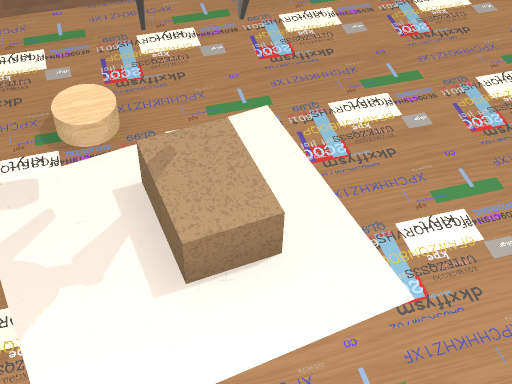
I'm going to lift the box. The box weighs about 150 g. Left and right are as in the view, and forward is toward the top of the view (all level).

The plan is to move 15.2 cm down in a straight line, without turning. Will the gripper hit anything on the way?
Yes
